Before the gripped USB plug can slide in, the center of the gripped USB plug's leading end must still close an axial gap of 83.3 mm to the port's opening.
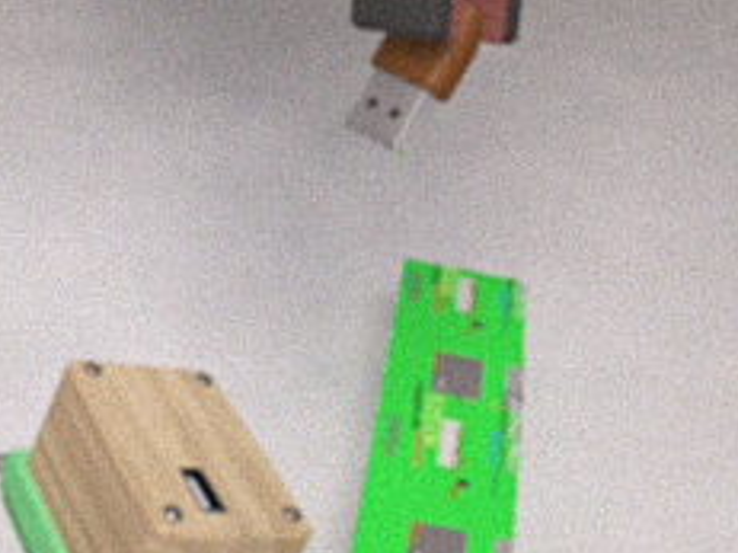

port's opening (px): (202, 490)
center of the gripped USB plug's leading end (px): (373, 140)
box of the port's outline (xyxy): [181, 469, 224, 510]
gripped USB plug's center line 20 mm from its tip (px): (429, 45)
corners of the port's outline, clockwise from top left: (181, 469), (200, 470), (224, 510), (205, 510)
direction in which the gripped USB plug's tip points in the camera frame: [-0.50, 0.83, 0.25]
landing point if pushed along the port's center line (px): (188, 489)
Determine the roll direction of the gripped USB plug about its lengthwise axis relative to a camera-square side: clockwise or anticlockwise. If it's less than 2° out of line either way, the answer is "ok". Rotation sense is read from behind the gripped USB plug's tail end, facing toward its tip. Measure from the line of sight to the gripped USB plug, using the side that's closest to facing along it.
clockwise
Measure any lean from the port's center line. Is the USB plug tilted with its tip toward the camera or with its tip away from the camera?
It's tilted 20° with its tip toward the camera.
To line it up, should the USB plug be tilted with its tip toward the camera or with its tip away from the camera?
Tilt it 20° with its tip away from the camera.
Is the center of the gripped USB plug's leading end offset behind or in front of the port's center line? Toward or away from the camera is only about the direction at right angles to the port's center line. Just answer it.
in front
